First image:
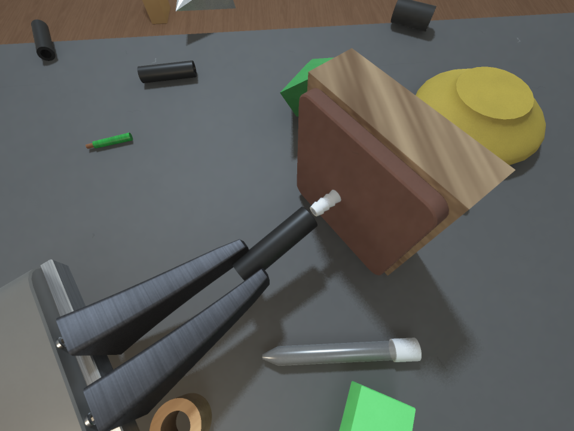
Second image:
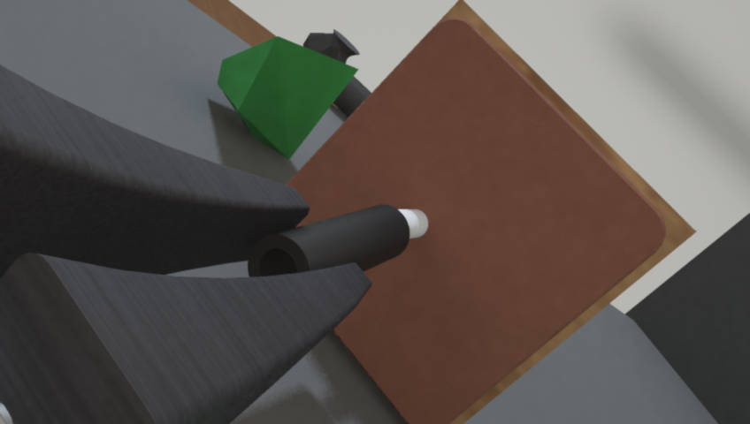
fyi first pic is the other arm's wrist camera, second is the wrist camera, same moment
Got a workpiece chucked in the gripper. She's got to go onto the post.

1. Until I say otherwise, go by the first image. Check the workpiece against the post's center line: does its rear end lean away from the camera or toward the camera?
away
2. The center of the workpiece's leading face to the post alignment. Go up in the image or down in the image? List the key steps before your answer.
Leading end at [309, 216], post at [313, 211]
Gap along the axis ≈ 2.8 mm
Pushed straight on, it lands at [313, 213]
Its miss has a component of 1.5 px down in the image
Scale that way ≈ 1.86 px/mm
Offset = 1.5 / 1.86 = 0.8 mm
Answer: up
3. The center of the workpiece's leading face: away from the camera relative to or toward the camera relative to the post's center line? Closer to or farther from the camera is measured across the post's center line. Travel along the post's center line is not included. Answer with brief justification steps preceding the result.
The first image: leading end at [309, 216], post at [313, 211]
The second image: leading end at [385, 231], post at [394, 225]
Let g be the gap along the axis, d the offset away from the first image's camera, and s the offset downward in the first image
s ≈ 0.8 mm
In the first image it looks 3.2 mm out along the axis: 0.94 g + 0.33 d = 3.2
In the second image it looks 2.4 mm out along the axis: 0.34 g + 0.89 d - 0.31 s = 2.4
Solving: g = 2.7 mm, d = 1.9 mm
Answer: away
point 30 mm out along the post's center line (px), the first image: [267, 243]
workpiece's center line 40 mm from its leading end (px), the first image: [251, 264]
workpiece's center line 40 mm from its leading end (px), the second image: [299, 262]
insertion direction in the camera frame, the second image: [0.37, -0.01, 0.93]
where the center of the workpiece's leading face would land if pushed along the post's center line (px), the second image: [388, 231]
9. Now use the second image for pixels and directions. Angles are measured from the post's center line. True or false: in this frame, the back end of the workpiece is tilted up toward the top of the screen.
False
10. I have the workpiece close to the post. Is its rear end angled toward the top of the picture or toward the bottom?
Bottom
